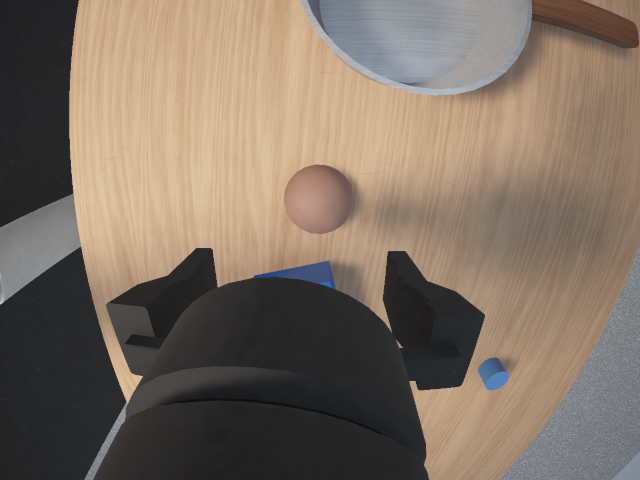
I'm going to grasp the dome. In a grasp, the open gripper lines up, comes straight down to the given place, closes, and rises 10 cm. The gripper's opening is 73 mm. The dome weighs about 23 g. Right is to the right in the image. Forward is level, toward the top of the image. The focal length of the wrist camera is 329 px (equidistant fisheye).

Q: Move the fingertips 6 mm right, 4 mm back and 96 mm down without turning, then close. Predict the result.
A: It slips out of the fingers as they lift.

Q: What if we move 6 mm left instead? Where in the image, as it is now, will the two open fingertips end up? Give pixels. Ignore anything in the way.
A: (203, 273) and (372, 276)

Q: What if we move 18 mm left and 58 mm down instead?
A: (216, 228) and (337, 230)

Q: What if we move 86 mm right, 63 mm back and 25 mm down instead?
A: (389, 349) and (497, 342)

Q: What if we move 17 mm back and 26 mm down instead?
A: (234, 280) and (374, 282)
